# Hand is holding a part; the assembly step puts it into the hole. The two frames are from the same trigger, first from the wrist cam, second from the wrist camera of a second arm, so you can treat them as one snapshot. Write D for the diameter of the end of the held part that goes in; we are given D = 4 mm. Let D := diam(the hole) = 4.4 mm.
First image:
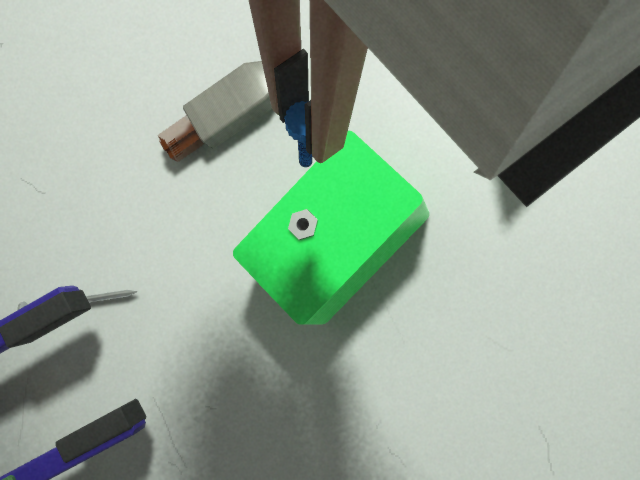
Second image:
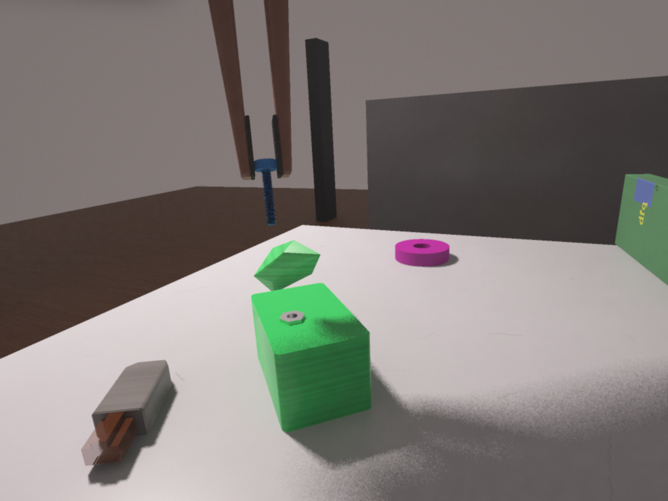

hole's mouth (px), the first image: (302, 224)
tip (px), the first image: (305, 161)
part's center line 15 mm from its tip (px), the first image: (304, 138)
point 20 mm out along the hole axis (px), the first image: (286, 215)
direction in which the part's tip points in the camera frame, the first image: [-0.01, 0.29, 0.96]
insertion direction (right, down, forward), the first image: [0.23, 0.12, 0.97]
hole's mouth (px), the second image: (292, 315)
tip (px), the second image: (271, 224)
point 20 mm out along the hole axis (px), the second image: (288, 269)
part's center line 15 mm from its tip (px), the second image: (268, 188)
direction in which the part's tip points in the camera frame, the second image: [0.10, 0.99, 0.00]
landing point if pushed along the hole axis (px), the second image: (279, 302)
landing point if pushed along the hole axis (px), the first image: (331, 185)

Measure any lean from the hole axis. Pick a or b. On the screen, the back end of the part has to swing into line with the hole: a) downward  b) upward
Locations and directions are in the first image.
a

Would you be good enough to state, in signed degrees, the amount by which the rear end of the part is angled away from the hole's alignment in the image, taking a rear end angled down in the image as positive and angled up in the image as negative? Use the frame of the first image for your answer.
-10°

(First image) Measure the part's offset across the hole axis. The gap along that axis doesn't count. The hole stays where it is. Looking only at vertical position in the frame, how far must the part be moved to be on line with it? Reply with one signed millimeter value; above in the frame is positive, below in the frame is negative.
-12.8 mm

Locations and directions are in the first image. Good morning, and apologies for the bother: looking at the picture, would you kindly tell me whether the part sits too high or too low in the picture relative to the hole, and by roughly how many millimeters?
Too high, by 12.8 mm

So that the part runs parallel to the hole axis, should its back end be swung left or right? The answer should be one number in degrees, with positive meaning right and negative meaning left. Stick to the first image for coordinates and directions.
-13

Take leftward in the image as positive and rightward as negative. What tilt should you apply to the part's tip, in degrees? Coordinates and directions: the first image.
-13°

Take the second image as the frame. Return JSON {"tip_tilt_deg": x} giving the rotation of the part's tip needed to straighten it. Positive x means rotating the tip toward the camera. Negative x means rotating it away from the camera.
{"tip_tilt_deg": -17}

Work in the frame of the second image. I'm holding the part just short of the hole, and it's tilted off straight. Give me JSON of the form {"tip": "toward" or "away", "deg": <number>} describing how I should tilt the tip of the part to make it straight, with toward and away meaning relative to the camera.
{"tip": "away", "deg": 17}
